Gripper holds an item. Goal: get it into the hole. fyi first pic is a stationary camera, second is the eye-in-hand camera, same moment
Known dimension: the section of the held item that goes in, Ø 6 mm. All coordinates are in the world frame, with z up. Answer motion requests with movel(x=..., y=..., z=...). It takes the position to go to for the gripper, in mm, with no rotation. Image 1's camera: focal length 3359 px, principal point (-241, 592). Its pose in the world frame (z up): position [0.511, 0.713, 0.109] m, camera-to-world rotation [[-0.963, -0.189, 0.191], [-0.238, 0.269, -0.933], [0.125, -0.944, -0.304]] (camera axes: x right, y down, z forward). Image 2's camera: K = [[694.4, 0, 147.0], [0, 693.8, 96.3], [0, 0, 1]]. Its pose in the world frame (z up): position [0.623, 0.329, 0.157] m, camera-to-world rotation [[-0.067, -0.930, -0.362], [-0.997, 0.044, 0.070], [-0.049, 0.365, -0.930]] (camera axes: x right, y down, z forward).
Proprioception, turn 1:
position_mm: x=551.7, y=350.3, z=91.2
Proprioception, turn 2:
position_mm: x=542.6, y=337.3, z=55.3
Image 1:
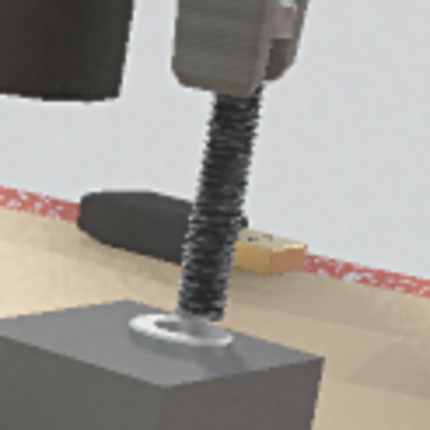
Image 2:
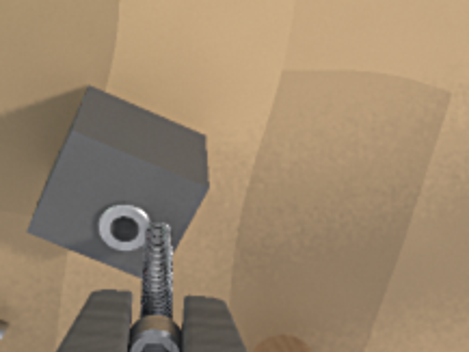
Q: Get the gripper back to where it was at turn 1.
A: movel(x=551.7, y=350.3, z=91.2)
